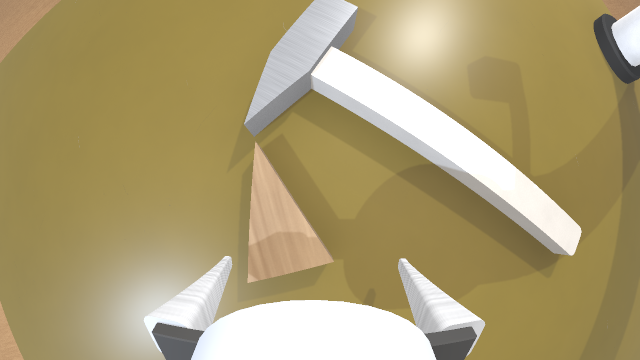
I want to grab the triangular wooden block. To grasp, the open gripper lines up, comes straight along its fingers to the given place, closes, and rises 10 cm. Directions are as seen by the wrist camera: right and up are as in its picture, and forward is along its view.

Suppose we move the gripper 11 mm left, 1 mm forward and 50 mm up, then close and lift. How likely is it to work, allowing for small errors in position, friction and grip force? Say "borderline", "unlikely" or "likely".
unlikely
